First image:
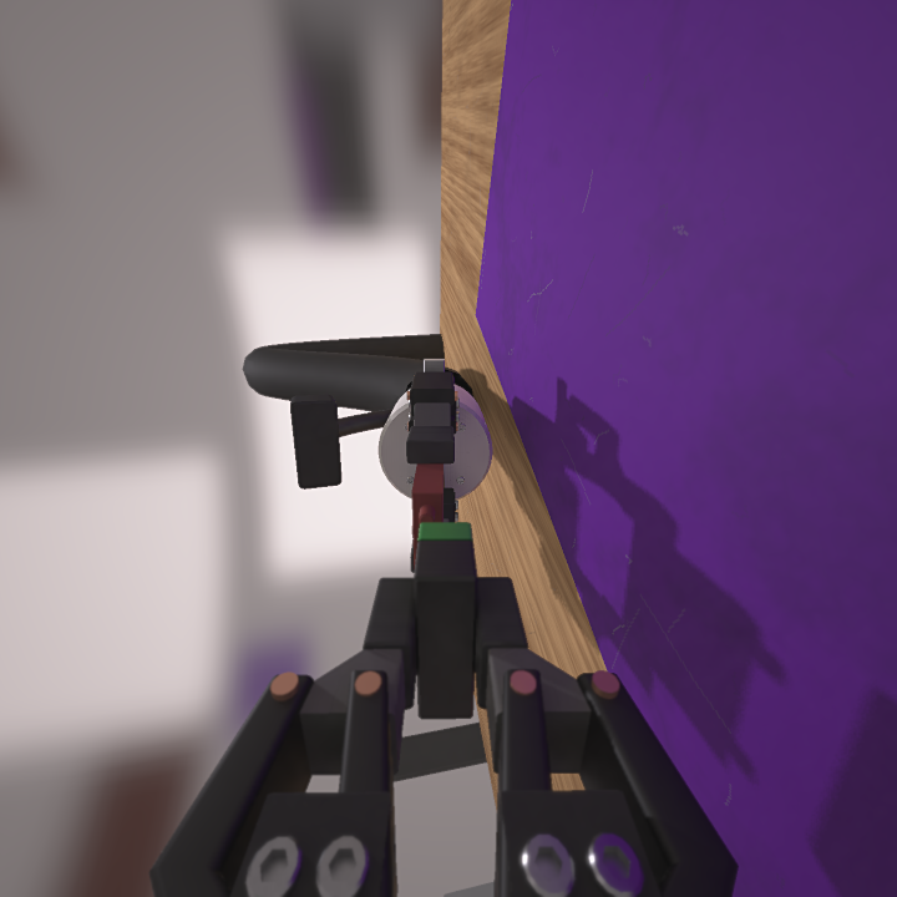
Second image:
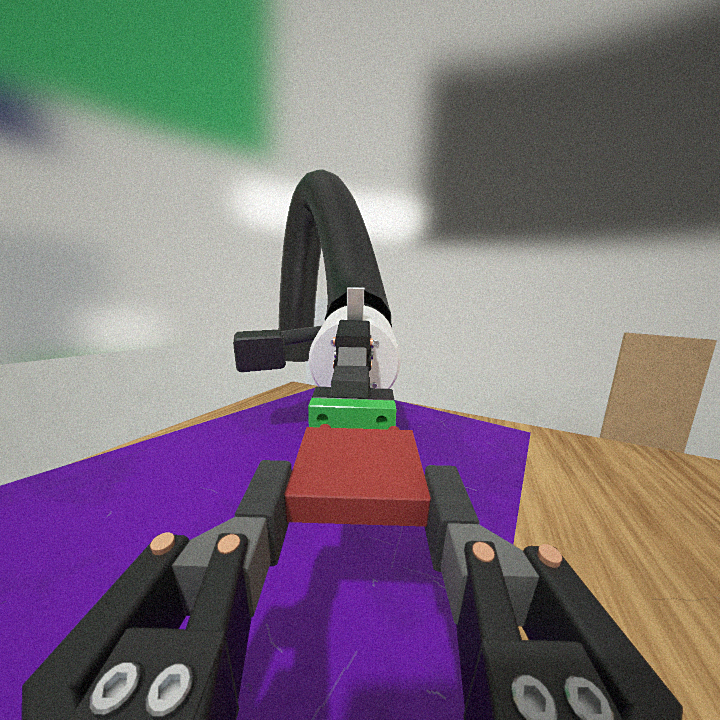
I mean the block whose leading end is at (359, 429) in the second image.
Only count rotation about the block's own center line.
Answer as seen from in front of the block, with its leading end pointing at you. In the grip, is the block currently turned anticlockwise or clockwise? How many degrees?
0°
